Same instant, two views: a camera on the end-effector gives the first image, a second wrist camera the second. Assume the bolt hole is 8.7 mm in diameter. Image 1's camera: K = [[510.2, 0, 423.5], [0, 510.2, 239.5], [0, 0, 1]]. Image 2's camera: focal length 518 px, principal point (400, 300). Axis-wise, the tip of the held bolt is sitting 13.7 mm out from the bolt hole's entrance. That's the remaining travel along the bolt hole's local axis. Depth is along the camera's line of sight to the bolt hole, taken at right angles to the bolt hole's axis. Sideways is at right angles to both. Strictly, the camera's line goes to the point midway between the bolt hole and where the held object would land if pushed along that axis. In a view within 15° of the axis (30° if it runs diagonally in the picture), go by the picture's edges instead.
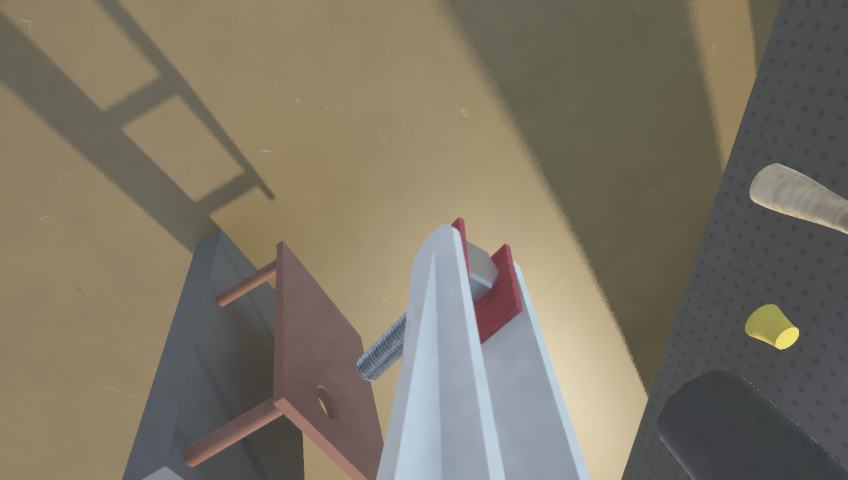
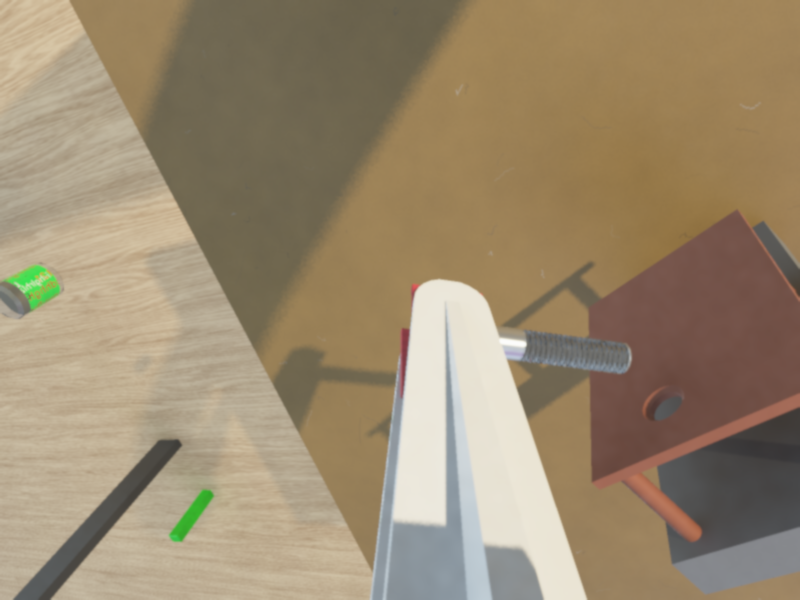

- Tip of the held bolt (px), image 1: (367, 369)
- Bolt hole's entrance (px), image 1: (328, 403)
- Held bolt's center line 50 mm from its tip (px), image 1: (476, 263)
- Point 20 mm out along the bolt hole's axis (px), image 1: (388, 367)
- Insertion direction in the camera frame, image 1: [-0.86, 0.51, 0.03]
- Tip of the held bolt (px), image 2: (623, 358)
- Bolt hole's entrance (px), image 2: (662, 402)
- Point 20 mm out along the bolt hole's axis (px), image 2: (607, 350)
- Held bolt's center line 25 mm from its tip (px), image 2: (526, 345)
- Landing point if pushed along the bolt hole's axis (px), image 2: (659, 393)
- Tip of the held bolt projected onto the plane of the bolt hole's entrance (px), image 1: (326, 393)
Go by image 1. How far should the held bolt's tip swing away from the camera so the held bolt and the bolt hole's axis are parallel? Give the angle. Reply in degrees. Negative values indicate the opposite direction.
-33
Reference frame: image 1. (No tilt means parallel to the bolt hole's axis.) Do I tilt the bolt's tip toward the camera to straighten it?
Yes.
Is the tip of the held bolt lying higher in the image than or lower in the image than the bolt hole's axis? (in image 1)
Higher
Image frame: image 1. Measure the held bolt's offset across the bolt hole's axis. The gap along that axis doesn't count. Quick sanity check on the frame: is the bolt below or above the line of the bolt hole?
Above
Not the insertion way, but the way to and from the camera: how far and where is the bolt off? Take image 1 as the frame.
2.6 mm too far from the camera
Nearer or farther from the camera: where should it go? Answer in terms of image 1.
nearer
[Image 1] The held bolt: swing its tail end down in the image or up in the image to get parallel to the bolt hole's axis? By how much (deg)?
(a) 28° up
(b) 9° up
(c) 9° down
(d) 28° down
c
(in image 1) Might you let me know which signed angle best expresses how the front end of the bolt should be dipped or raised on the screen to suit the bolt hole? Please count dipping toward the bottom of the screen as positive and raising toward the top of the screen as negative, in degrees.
-9°
